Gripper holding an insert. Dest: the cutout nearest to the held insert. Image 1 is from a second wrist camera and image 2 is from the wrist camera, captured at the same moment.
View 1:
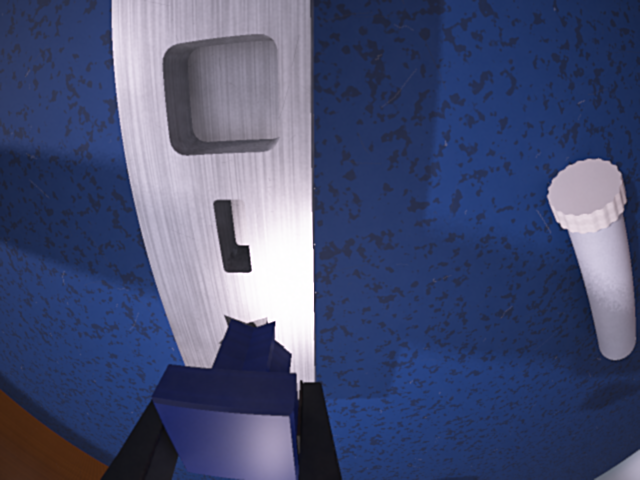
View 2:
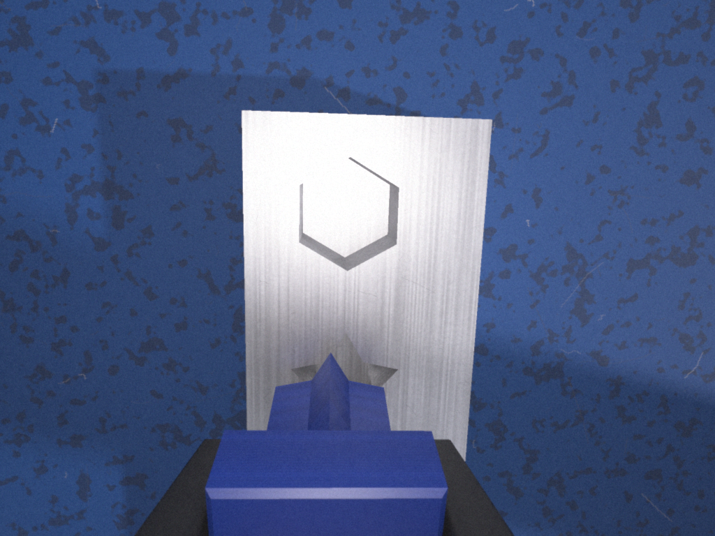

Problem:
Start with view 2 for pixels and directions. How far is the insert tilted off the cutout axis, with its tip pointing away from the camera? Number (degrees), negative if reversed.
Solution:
-8.1
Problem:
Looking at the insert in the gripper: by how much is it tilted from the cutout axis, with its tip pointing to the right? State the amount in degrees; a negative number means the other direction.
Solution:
1.2
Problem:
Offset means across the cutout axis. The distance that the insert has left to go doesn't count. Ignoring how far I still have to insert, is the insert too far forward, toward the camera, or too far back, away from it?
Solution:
It's too far back.
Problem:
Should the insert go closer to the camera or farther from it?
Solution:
Closer
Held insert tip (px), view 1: [256, 344]
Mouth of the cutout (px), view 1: [249, 337]
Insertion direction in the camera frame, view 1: [0.01, -0.48, 0.88]
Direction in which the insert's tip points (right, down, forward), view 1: [0.00, -0.35, 0.94]
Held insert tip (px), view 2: [329, 402]
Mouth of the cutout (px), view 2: [344, 385]
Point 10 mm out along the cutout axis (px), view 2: [345, 403]
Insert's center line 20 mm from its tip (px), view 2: [328, 458]
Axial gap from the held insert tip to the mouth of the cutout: 5.2 mm
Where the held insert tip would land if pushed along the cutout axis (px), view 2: [329, 392]
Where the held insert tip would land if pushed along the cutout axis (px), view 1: [258, 334]
